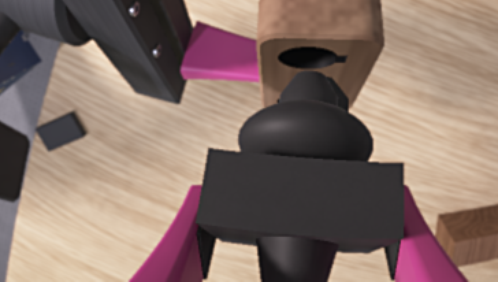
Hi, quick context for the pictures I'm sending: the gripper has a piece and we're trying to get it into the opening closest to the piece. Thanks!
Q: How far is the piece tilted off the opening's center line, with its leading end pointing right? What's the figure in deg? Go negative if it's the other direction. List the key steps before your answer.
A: Leading end at (310,77)
50 mm back along its center line: (294,269)
If it were straight, that would be at (308,270)
The difference has a component of 13.7 px left
At about 4.4 px/mm, that's 13.7 / 4.4 = 3.1 mm
Its tail end leans asin(3.1 / 50) = 4° that way, so its leading end points right
Answer: 4
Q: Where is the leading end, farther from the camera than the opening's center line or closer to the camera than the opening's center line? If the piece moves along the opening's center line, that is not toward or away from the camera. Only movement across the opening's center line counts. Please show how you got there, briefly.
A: Leading end at (310,77), opening at (308,58)
Gap along the axis ≈ 8.6 mm
Pushed straight in, it lands at (310,47)
Its miss has a component of 10.6 px closer to the camera
Scale that way ≈ 1.38 px/mm
Offset = 10.6 / 1.38 = 7.7 mm
Answer: Closer
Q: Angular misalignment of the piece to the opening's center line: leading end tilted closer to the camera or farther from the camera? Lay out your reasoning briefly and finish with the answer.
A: If it were straight, the piece would be seen about 70° from end-on
It's seen about 64° from end-on
Its tail end leans 70 - 64 = 6° closer to the camera, so its leading end points farther from the camera
Answer: Farther
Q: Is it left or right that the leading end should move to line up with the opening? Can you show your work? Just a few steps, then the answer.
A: Leading end at (310,77), opening at (308,58)
Gap along the axis ≈ 8.6 mm
Pushed straight in, it lands at (310,47)
Its miss has a component of 2.8 px right
Scale that way ≈ 3.58 px/mm
Offset = 2.8 / 3.58 = 0.8 mm
Answer: Left
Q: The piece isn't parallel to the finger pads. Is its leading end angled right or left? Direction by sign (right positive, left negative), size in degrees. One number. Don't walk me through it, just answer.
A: 4
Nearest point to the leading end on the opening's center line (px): (307,86)
